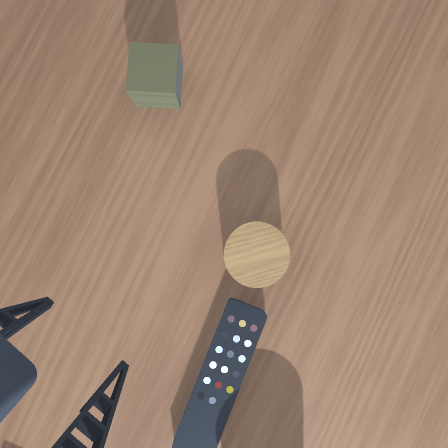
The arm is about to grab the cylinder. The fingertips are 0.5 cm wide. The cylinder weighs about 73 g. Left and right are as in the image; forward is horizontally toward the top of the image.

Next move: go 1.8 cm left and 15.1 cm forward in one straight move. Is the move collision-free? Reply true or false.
true
